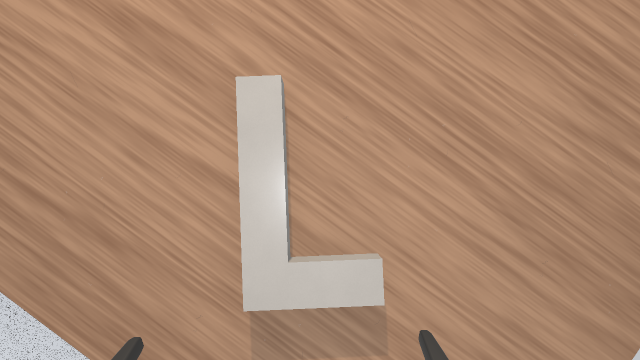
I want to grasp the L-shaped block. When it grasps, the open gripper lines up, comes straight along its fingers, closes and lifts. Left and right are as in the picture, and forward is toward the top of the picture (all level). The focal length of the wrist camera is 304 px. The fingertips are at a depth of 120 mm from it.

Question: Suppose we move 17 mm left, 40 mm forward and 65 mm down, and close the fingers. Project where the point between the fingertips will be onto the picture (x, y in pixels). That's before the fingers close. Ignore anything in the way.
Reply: (266, 220)

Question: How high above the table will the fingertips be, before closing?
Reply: 11 mm

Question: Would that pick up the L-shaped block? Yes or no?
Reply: Yes
